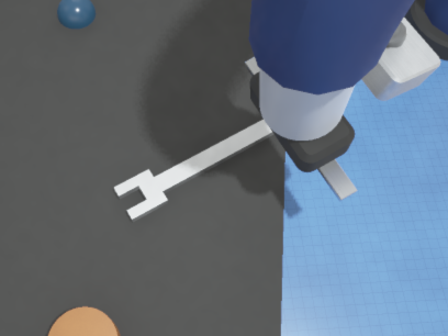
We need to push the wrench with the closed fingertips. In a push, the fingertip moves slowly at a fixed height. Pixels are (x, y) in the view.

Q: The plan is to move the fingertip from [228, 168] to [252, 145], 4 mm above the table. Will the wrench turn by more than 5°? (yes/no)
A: no
